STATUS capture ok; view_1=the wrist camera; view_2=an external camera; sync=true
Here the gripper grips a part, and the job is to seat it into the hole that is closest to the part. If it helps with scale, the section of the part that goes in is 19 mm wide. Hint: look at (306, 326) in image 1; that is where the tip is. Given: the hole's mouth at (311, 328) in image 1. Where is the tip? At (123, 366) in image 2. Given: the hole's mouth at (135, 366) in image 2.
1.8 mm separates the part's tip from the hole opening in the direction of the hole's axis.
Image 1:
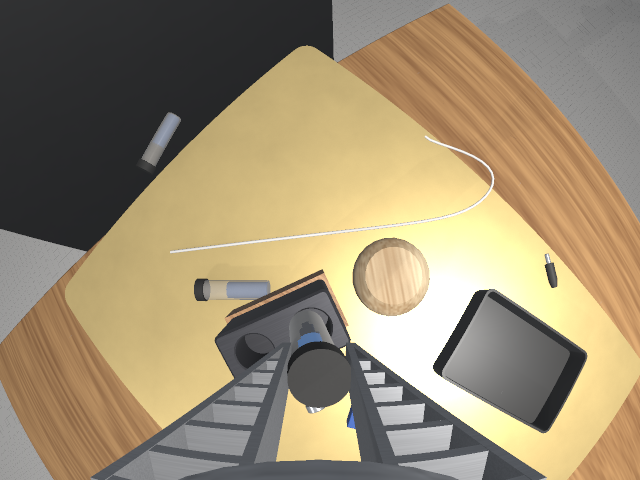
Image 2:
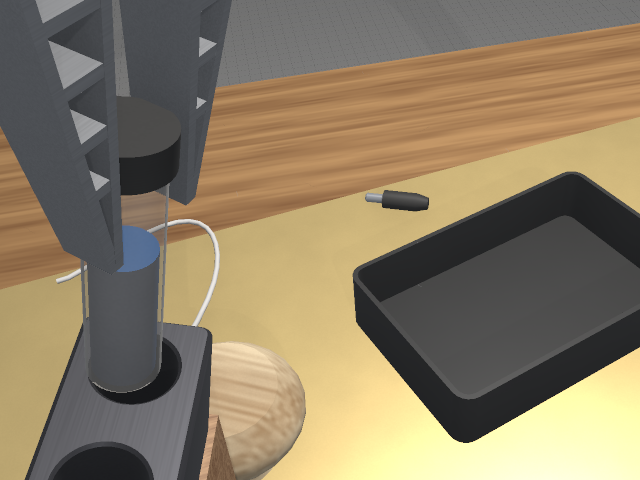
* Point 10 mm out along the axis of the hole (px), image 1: (311, 333)
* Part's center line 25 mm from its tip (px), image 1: (310, 340)
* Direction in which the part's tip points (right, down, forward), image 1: [-0.10, -0.01, 1.00]
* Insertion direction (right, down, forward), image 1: [-0.03, 0.00, 1.00]
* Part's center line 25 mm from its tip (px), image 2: (123, 296)
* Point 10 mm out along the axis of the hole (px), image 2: (133, 341)
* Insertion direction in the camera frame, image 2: [-0.12, 0.73, 0.67]
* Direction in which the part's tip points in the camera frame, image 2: [-0.16, 0.76, 0.63]
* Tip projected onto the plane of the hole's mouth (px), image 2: (123, 370)
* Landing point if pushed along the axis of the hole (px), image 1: (306, 325)
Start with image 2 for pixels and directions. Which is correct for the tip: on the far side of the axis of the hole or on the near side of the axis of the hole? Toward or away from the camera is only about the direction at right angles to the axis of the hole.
Near side
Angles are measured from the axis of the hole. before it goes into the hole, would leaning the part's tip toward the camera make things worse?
yes
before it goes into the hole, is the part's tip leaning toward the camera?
yes
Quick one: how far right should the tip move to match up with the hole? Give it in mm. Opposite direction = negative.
3
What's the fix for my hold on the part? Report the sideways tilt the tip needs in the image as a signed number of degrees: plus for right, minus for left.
2.6°
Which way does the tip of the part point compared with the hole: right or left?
Left
